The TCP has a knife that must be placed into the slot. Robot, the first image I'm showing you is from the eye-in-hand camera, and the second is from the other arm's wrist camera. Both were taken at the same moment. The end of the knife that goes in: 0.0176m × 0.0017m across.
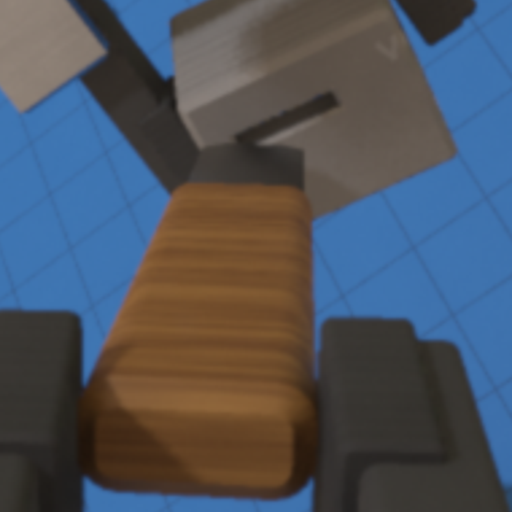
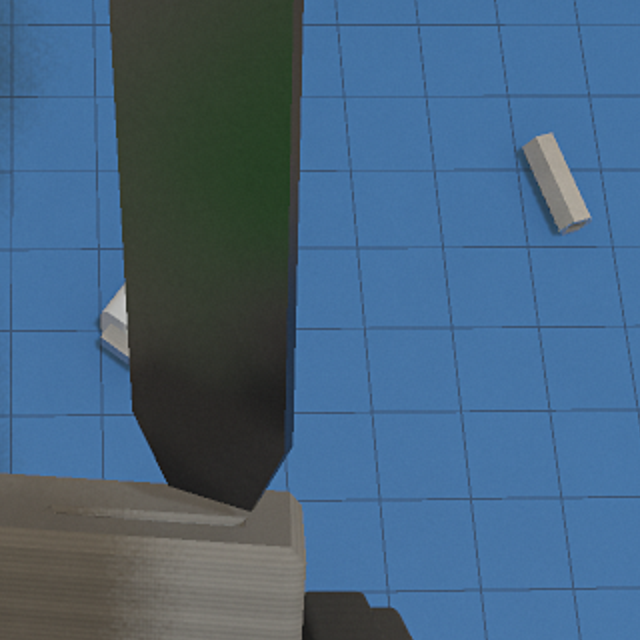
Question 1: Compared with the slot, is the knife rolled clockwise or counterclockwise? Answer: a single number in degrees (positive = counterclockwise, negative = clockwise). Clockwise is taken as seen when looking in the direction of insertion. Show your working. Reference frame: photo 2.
Across its tip, its midline runs from (170, 484) to (252, 510)
Matched to the slot, that would run from (163, 495) to (259, 498)
So it's rolled about 28° clockwise
Answer: -28
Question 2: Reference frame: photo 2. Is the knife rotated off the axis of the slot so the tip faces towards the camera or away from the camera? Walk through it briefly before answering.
If it were straight, the knife would be seen about 80° from end-on
It's seen about 58° from end-on
Its rear end leans 80 - 58 = 22° towards the camera, so its tip points away from the camera
Answer: Away
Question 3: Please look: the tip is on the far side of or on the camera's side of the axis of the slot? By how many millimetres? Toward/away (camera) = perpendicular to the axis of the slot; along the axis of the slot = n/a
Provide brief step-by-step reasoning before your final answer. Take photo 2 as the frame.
Photo 2: tip at (210, 496), slot at (144, 515)
Photo 1: tip at (254, 145), slot at (287, 123)
Let g be the gap along the axis, d the offset away from photo 2's camera, and s the offset to the right in photo 2
s ≈ 6.7 mm
In photo 2 it looks 2.2 mm out along the axis: 0.98 g + 0.19 d - 0.01 s = 2.2
In photo 1 it looks 2.6 mm out along the axis: 0.5 g + 0.83 d + 0.27 s = 2.6
Solving: g = 2.4 mm, d = -0.5 mm
Answer: 0.5 mm to the camera's side
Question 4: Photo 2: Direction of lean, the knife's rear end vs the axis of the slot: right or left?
Left
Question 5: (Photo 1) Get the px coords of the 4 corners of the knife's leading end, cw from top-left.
(227, 142), (282, 144), (282, 149), (227, 147)
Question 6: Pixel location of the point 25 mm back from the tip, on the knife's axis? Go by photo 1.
(249, 170)
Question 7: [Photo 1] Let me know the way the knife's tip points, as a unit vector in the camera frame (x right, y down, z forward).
[0.10, -0.14, 0.99]
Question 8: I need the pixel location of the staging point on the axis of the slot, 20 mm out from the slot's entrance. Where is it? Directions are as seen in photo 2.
(153, 320)
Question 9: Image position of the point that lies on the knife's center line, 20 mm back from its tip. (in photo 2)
(207, 314)
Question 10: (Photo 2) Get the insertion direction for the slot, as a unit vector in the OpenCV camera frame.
[-0.04, 0.99, 0.15]
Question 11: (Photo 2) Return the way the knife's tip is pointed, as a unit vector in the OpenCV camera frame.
[0.07, 0.87, 0.49]
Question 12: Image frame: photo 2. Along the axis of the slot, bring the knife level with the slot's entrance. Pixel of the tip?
(209, 519)
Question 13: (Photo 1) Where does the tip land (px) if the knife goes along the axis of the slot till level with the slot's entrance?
(253, 139)
